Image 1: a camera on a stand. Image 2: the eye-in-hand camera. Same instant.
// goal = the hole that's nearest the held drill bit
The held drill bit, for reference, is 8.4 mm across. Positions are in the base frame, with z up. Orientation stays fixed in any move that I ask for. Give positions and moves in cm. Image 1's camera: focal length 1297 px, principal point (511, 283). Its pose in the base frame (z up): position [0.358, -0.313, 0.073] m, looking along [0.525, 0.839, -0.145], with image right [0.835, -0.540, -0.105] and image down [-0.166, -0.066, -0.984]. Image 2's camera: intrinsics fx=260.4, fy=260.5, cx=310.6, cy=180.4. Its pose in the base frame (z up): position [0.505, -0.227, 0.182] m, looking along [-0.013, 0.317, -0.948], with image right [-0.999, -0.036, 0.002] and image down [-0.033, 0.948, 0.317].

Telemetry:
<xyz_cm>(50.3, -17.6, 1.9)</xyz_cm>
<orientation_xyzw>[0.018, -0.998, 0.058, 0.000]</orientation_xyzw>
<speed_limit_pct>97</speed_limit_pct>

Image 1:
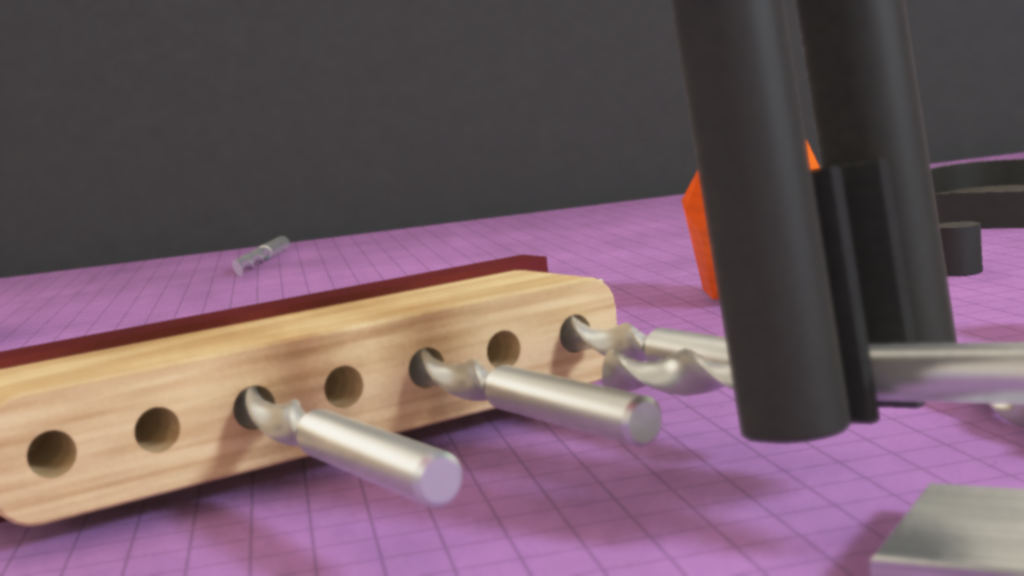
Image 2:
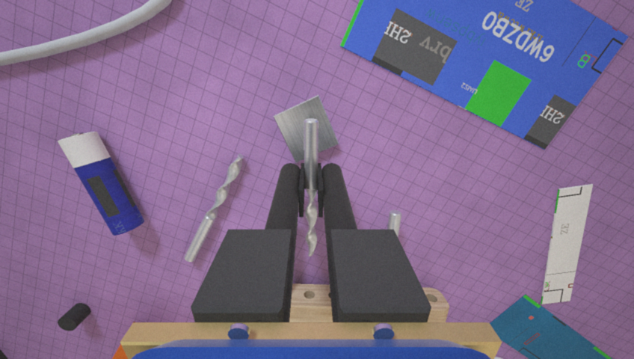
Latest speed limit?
97%

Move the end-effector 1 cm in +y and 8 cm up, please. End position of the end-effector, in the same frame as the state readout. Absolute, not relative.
(50.3, -16.6, 9.9)
